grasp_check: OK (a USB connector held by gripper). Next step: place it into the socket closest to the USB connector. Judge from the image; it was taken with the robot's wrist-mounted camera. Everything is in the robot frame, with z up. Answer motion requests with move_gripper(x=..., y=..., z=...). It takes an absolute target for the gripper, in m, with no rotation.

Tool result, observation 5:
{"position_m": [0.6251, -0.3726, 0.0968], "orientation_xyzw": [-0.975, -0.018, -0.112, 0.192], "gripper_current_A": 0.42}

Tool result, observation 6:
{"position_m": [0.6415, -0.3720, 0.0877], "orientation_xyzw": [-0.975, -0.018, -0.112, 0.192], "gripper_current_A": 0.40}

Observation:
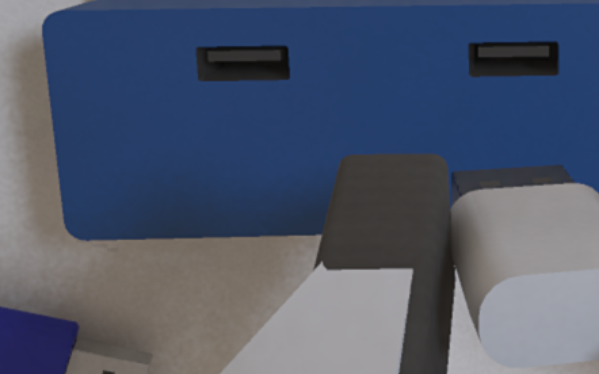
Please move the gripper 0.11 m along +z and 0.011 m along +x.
move_gripper(x=0.6525, y=-0.3720, z=0.1977)
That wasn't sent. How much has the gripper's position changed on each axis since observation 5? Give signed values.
[0.0164, 0.0006, -0.0091]
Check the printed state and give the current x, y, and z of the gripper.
[0.6415, -0.3720, 0.0877]
